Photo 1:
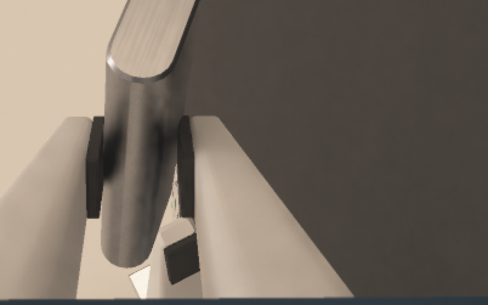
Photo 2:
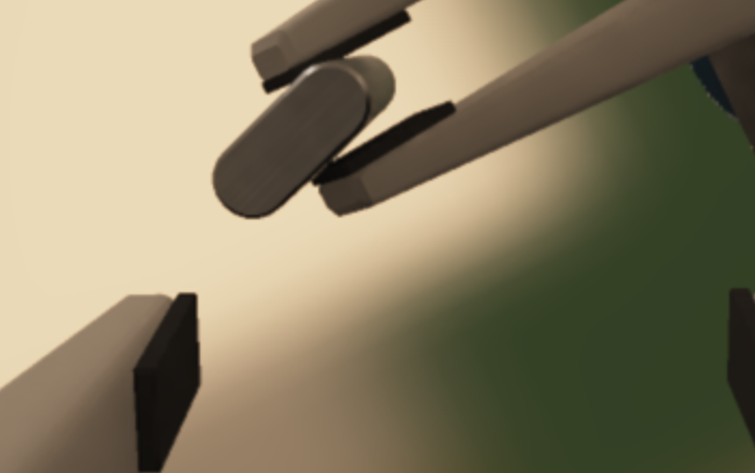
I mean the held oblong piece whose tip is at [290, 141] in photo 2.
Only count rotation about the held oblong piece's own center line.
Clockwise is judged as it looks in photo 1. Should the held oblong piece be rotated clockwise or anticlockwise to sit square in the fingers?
anticlockwise
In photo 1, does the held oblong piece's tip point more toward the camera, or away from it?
away
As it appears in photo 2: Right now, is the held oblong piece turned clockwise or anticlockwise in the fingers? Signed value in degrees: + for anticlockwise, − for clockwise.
18
